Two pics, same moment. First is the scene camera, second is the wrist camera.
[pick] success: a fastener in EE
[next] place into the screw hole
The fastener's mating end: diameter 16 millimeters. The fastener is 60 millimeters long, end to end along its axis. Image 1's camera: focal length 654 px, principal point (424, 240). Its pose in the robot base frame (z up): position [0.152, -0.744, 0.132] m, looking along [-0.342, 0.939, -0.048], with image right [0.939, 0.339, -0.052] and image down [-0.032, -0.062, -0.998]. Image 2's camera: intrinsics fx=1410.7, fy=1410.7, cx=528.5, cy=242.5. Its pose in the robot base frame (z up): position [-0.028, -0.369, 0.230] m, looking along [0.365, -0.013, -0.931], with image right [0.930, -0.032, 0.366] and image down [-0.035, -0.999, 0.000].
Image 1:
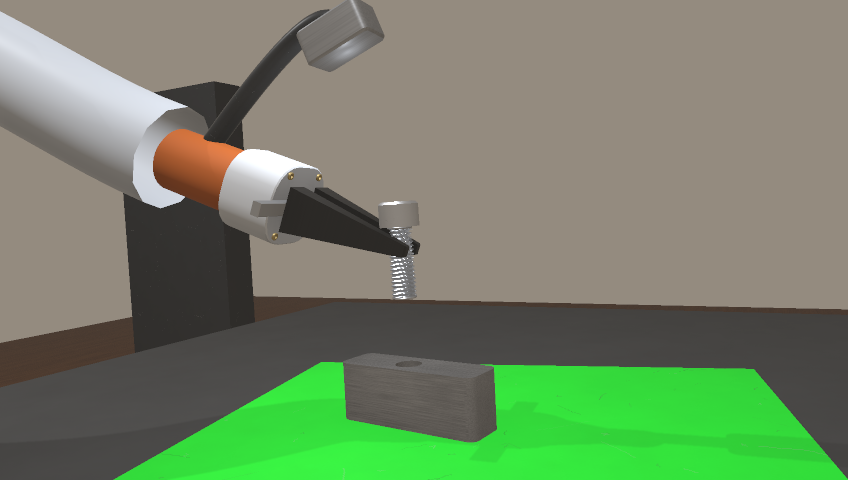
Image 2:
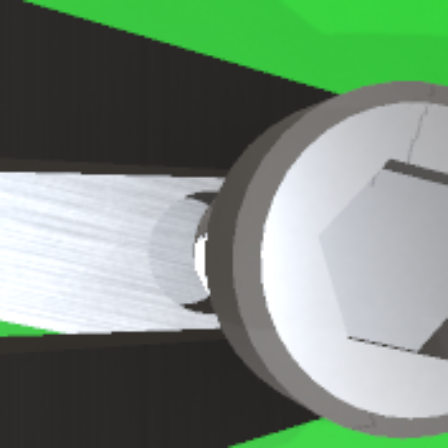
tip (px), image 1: (404, 298)
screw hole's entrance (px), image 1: (408, 363)
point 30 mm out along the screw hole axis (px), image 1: (406, 316)
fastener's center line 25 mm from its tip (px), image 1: (401, 257)
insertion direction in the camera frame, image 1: [0.05, 1.00, 0.05]
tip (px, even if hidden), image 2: (265, 249)
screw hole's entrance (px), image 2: (211, 252)
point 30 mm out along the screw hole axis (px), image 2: (252, 254)
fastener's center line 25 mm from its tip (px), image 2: (313, 252)
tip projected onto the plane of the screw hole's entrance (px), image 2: (207, 247)
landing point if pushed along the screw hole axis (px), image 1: (408, 363)
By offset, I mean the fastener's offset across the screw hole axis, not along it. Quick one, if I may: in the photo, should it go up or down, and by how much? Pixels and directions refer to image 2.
Down, 1 mm
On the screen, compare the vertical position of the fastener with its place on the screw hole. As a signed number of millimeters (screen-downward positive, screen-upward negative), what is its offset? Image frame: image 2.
-1 mm
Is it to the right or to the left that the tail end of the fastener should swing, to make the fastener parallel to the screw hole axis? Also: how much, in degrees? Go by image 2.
1° right
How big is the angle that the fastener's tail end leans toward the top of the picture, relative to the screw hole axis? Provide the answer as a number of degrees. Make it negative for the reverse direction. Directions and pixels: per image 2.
-1
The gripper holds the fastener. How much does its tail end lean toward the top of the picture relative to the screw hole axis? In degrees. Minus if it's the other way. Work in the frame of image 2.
-1
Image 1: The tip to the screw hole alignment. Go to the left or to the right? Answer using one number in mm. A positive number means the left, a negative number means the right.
0
